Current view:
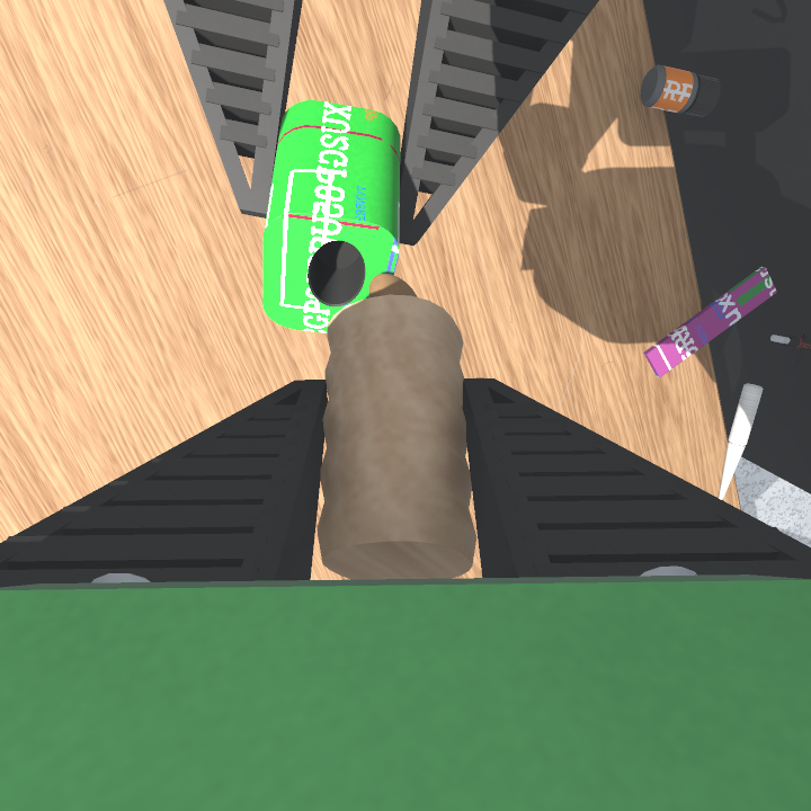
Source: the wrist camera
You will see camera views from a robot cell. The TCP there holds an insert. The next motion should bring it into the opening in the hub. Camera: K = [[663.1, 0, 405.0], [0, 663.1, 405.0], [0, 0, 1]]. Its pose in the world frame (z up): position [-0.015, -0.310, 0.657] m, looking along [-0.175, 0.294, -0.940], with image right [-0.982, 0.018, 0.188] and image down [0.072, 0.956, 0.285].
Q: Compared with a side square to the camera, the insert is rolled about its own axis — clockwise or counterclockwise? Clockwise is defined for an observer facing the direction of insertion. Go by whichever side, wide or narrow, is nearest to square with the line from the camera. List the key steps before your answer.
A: Across its tip, its midline runs from [376, 303] to [415, 293]
Square to the camera, that would run from [374, 298] to [416, 298]
So it's rolled about 22° counterclockwise
Final answer: Counterclockwise

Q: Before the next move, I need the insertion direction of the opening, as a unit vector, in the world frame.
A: [-0.16, -0.67, -0.72]

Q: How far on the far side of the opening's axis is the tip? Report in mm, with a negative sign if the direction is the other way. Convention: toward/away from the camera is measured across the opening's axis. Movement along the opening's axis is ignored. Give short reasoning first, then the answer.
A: Tip at [395, 298], opening at [336, 275]
Gap along the axis ≈ 1.0 mm
Pushed straight in, it lands at [395, 293]
Its miss has a component of 14.6 px away from the camera
Scale that way ≈ 3.93 px/mm
Offset = 14.6 / 3.93 = 3.7 mm
Final answer: +3.7

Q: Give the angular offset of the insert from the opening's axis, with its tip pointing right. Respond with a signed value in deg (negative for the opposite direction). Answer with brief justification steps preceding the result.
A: Tip at [395, 298]
30 mm back along its center line: [397, 458]
If it were straight, that would be at [393, 455]
The difference has a component of 4.5 px right
At about 6.69 px/mm, that's 4.5 / 6.69 = 0.7 mm
Its tail end leans asin(0.7 / 30) = 1° that way, so its tip points left
Final answer: -1

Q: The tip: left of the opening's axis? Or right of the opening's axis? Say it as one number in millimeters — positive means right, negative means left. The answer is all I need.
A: +10.1

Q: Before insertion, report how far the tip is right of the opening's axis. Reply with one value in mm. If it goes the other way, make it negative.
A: +10.1

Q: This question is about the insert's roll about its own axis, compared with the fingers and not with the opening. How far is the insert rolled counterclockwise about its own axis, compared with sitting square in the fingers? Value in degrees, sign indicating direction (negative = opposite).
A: +22

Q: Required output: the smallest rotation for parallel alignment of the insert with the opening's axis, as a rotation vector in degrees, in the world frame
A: [2, 1, -1]

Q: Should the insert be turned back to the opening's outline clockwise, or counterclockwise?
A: clockwise
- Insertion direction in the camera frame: [0.00, -0.86, 0.51]
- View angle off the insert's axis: 52°
